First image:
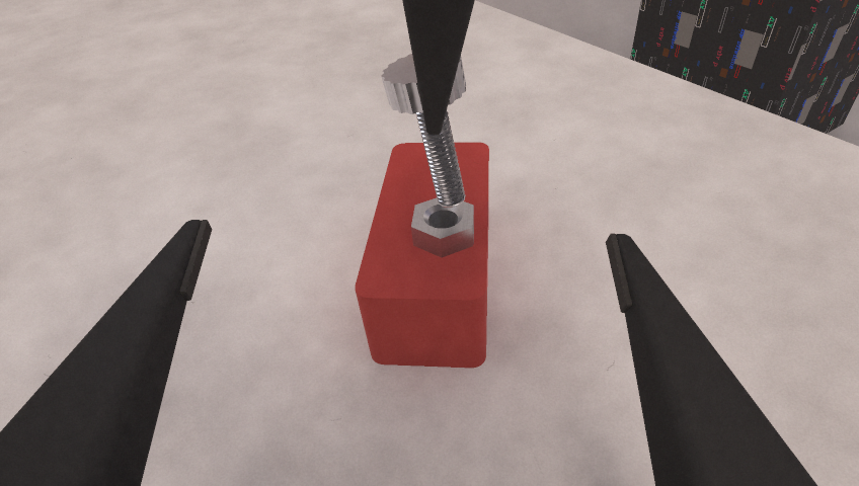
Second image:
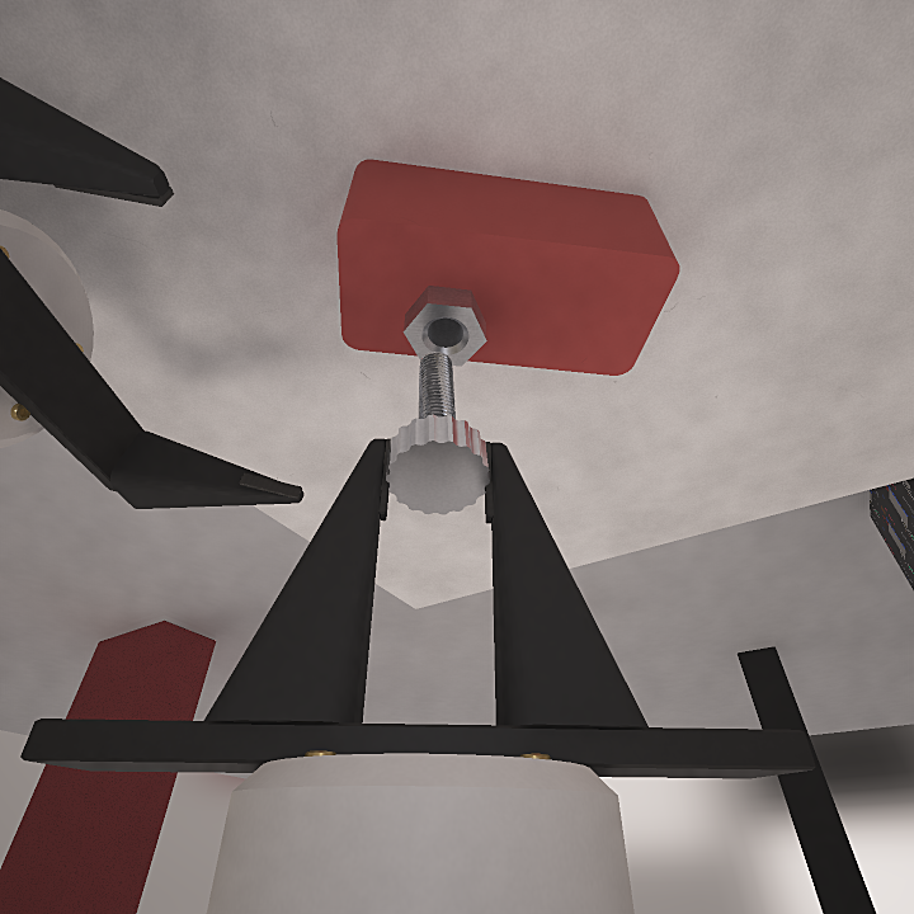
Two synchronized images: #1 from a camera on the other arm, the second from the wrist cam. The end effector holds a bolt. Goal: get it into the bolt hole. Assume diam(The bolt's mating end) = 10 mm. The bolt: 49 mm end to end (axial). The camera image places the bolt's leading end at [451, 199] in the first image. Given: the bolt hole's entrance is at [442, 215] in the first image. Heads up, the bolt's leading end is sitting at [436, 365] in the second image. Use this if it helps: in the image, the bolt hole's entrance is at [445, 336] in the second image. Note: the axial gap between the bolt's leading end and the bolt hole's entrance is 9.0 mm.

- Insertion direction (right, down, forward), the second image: [0.00, -0.77, 0.64]
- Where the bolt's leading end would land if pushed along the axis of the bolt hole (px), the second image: [436, 345]
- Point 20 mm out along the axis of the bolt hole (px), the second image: [444, 381]
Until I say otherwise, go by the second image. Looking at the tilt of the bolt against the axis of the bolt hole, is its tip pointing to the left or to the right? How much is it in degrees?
2° left
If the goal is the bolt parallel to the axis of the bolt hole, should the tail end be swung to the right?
No
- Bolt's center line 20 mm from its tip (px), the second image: [436, 405]
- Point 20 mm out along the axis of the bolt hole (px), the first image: [439, 170]
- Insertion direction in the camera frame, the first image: [0.07, 0.74, 0.67]
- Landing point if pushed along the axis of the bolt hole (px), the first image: [452, 219]
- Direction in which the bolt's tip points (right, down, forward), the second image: [-0.04, -0.67, 0.74]
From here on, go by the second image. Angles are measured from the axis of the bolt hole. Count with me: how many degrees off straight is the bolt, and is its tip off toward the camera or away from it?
8 degrees, away from the camera.
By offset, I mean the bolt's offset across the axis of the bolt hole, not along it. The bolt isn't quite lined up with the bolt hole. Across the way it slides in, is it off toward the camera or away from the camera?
away
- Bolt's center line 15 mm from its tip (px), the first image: [443, 163]
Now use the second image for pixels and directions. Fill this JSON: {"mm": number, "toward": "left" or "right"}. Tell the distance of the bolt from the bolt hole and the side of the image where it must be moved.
{"mm": 2.5, "toward": "right"}
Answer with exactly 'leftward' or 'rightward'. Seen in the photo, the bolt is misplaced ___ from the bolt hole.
leftward
